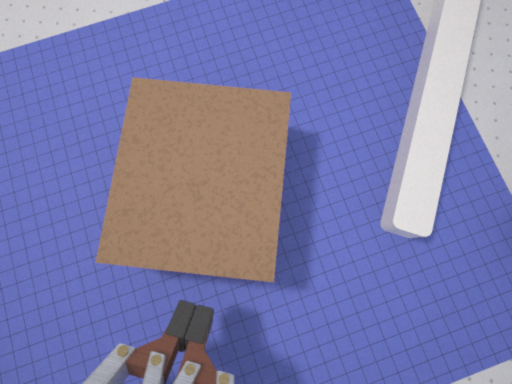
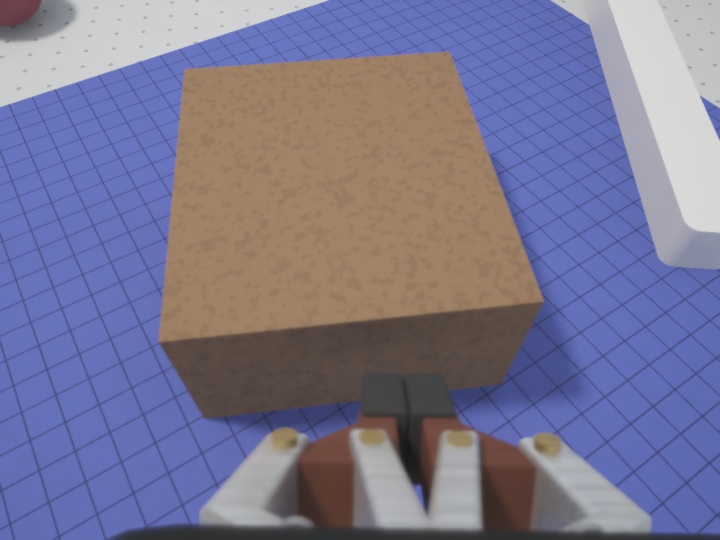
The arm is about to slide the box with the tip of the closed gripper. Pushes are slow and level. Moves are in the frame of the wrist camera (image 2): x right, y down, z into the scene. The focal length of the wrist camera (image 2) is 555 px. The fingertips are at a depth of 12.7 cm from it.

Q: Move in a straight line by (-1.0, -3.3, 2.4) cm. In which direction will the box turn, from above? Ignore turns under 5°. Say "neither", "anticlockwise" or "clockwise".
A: neither

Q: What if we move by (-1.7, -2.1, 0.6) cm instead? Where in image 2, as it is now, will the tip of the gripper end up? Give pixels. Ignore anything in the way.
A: (328, 314)

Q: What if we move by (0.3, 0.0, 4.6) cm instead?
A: (400, 369)

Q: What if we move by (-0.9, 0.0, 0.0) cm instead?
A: (362, 405)

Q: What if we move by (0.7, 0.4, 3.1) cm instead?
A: (419, 394)

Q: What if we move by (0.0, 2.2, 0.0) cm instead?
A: (401, 500)
